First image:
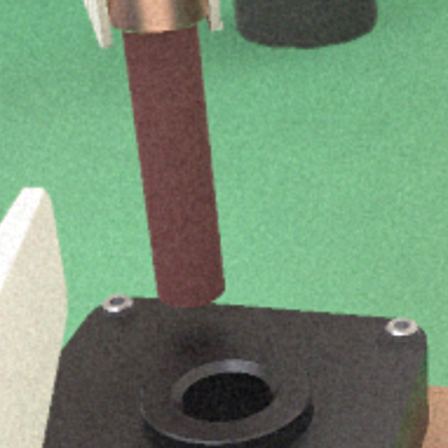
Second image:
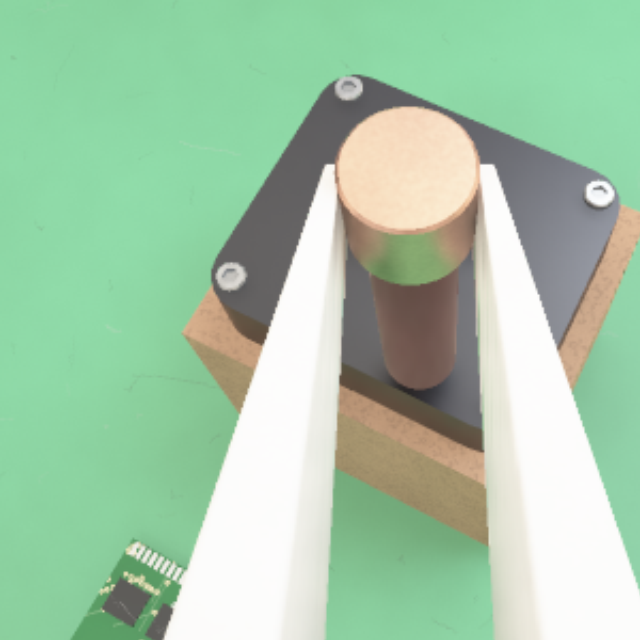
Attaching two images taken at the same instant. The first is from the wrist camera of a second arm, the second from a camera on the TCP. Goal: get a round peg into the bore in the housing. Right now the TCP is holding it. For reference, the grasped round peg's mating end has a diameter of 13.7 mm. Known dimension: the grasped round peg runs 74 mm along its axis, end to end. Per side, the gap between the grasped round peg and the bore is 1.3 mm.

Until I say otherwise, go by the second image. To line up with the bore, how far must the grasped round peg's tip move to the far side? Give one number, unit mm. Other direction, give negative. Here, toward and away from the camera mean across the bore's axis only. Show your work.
The second image: leading end at (419, 354), bore at (413, 194)
The first image: leading end at (191, 289), bore at (225, 390)
Let g be the gap along the axis, d the offset away from the second image's camera, and s the offset to the right in the second image
s ≈ -0.8 mm
In the second image it looks -30.3 mm out along the axis: 0.46 g + 0.89 d = -30.3
In the first image it looks 20.7 mm out along the axis: 0.83 g - 0.55 d - 0.09 s = 20.7
Solving: g = 1.7 mm, d = -34.9 mm
=> +34.9
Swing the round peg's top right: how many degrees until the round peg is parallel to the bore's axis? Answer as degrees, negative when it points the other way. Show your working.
Leading end at (419, 354)
50 mm back along its center line: (412, 246)
If it were straight, that would be at (412, 246)
The difference has a component of 0.0 px left
At about 6.91 px/mm, that's 0.0 / 6.91 = 0.0 mm
Its top leans asin(0.0 / 50) = 0° that way
=> 0
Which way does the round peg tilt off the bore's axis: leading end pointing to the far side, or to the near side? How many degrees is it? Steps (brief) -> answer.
If it were straight, the round peg would be seen about 18° from end-on
It's seen about 18° from end-on
Its top leans 18 - 18 = 0°
=> 0°
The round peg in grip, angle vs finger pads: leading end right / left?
right
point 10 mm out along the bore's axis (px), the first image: (220, 343)
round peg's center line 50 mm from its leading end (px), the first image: (162, 53)
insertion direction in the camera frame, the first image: [0.04, 0.87, 0.50]
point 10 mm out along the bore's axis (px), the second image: (412, 171)
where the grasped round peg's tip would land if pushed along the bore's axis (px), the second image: (420, 356)
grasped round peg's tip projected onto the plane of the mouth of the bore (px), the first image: (192, 296)
